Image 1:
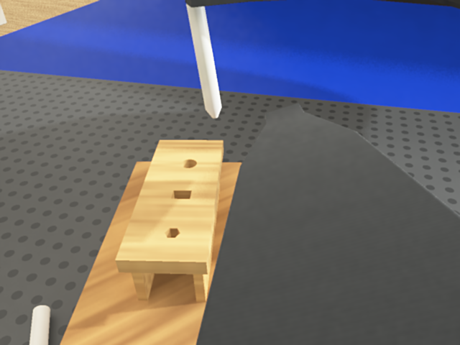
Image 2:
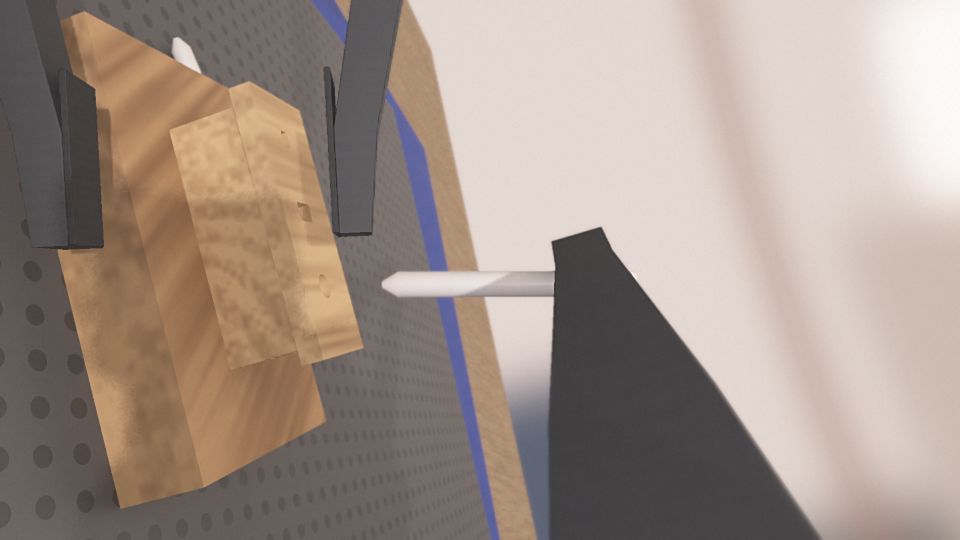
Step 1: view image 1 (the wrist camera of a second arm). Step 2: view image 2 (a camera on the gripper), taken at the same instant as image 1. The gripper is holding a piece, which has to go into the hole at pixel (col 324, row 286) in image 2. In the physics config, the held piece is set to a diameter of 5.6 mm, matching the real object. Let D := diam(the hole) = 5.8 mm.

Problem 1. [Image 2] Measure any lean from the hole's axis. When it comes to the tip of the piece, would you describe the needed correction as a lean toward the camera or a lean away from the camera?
Away
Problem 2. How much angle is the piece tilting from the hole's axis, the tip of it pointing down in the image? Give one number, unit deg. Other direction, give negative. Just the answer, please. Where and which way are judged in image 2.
-16
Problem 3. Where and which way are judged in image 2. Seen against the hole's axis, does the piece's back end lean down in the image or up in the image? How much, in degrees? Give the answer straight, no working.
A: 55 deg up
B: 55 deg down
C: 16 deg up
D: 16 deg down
D
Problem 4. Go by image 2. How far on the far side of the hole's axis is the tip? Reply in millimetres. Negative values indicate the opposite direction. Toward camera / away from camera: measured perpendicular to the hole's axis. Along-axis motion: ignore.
-10.5
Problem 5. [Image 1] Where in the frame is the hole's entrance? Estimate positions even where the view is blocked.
(189, 163)
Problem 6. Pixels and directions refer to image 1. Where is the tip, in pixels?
(215, 117)
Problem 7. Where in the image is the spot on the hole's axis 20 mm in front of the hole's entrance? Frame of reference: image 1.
(183, 115)
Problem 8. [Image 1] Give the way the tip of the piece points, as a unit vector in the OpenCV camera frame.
[0.16, 0.93, 0.34]
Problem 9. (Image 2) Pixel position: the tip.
(382, 284)
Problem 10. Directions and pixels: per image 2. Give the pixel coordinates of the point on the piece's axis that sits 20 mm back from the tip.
(475, 284)
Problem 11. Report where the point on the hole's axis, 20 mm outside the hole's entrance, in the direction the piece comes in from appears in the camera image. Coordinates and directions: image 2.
(404, 262)
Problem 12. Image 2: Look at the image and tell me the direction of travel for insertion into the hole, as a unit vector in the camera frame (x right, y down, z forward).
[-0.95, 0.28, 0.15]
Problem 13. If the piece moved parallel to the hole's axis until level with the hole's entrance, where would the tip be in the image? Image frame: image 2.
(311, 305)
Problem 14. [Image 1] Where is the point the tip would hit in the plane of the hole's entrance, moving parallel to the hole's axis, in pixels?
(217, 157)
